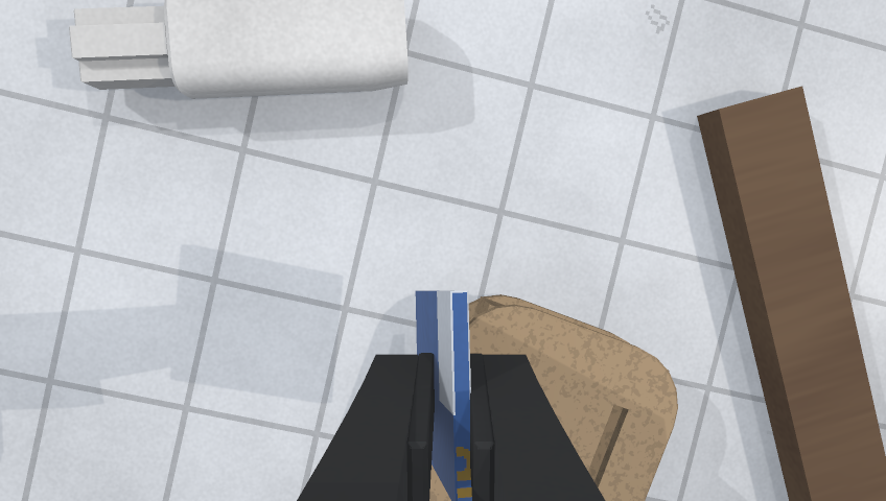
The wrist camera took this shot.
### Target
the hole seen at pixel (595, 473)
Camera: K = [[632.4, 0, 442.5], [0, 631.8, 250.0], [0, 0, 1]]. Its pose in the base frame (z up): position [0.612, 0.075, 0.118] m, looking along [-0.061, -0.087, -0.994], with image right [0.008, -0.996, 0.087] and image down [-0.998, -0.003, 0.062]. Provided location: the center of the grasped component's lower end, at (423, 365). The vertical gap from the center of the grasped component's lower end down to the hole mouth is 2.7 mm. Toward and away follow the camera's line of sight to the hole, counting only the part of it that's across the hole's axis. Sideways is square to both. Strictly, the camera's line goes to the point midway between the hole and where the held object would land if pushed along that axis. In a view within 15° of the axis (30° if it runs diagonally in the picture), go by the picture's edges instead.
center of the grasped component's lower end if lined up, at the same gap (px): (600, 480)
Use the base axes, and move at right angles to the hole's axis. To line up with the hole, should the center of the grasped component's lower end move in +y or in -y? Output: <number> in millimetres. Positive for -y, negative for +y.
29.8
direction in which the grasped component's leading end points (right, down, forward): [-0.17, 0.06, 0.98]
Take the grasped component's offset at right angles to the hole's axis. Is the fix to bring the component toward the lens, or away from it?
Away from the lens, 32.4 mm.
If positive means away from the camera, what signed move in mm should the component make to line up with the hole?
+32.4 mm
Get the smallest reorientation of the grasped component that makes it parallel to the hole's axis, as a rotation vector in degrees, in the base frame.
[-5, -7, 0]
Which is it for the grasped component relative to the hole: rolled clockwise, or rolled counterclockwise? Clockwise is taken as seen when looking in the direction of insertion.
counterclockwise
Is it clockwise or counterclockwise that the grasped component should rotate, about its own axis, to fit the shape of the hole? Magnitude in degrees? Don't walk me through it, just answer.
clockwise, 21.3°
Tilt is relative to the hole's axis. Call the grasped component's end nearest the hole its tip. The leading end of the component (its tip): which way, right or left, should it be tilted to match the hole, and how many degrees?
Right, 7.6°
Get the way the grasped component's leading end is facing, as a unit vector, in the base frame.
[-0.12, 0.08, -0.99]
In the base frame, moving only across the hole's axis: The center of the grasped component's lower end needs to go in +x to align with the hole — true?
no
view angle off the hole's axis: 29.0°
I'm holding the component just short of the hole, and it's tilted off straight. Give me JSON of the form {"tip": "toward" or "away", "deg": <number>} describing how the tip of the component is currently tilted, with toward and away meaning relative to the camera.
{"tip": "away", "deg": 3.8}
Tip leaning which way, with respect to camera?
Away from the camera.
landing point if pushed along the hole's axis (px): (422, 361)
